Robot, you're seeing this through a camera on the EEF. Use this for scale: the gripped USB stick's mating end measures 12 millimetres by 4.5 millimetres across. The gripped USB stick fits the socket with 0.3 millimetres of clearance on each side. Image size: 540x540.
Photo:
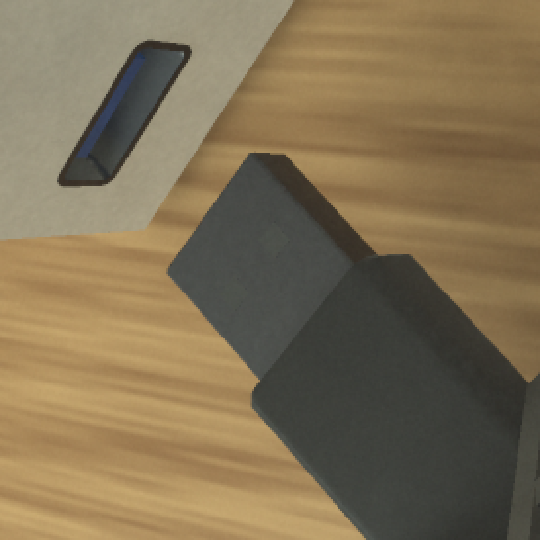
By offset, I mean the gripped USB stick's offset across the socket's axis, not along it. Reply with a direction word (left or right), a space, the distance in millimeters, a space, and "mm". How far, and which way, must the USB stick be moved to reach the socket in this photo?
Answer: left 1 mm

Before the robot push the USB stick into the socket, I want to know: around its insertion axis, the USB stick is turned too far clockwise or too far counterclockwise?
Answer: Too far clockwise
